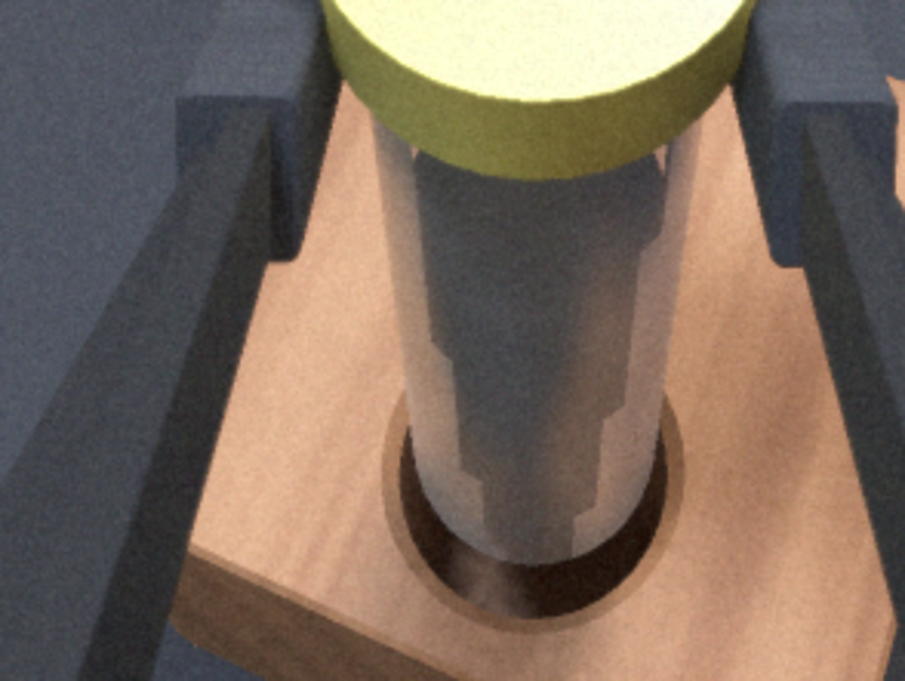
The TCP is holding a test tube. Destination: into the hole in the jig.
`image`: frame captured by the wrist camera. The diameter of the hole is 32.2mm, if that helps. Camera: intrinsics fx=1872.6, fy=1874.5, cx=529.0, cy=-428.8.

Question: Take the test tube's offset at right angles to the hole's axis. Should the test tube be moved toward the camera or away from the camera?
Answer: toward the camera
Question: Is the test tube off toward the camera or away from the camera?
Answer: away from the camera
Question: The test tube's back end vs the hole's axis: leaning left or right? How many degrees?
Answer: 2° right
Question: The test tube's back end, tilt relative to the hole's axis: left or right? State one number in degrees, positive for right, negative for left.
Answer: +2
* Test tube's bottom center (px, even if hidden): (534, 435)
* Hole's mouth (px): (532, 464)
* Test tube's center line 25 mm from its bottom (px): (534, 356)
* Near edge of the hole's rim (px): (547, 613)
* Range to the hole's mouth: 24.7 cm
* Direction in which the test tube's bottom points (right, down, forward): [0.00, 0.68, 0.73]
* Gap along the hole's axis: 3 mm
